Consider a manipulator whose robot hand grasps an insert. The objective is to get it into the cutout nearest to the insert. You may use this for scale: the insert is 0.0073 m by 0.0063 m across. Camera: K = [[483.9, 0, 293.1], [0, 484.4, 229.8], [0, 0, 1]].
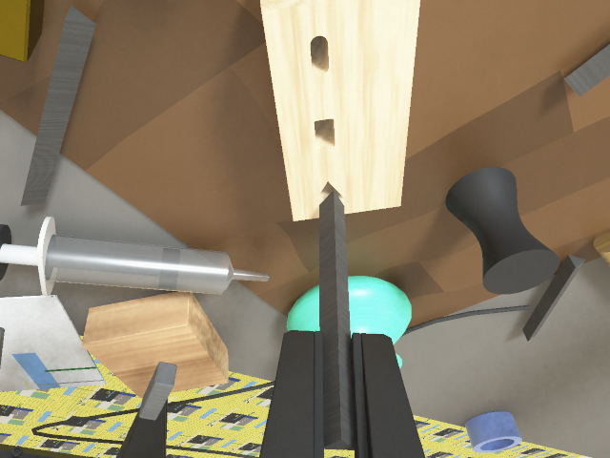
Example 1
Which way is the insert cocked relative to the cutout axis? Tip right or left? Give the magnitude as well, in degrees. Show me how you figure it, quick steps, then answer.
Tip at (332, 200)
50 mm back along its center line: (336, 364)
If it were straight, that would be at (367, 362)
The difference has a component of 29.9 px left
At about 4.57 px/mm, that's 29.9 / 4.57 = 6.5 mm
Its tail end leans asin(6.5 / 50) = 7° that way, so its tip points right
So: 7° right
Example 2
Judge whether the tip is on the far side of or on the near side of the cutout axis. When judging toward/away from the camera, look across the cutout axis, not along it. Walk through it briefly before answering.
Tip at (332, 200), cutout at (328, 194)
Gap along the axis ≈ 0.7 mm
Pushed straight in, it lands at (332, 198)
Its miss has a component of 5.4 px to the far side
Scale that way ≈ 2.45 px/mm
Offset = 5.4 / 2.45 = 2.2 mm
So: Far side
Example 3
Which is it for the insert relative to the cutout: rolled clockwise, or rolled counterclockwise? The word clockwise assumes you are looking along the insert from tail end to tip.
Clockwise
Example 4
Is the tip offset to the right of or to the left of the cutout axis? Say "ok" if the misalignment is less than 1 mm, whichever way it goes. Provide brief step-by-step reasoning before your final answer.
Tip at (332, 200), cutout at (328, 194)
Gap along the axis ≈ 0.7 mm
Pushed straight in, it lands at (332, 198)
Its miss has a component of 2.3 px right
Scale that way ≈ 3.51 px/mm
Offset = 2.3 / 3.51 = 0.7 mm
So: ok
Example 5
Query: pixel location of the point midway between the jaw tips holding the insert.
(336, 336)
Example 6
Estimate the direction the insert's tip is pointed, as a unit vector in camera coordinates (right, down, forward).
[0.03, -0.76, 0.65]
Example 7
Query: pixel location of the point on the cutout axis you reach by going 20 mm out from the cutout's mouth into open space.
(340, 248)
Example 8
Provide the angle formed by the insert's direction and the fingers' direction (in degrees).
0
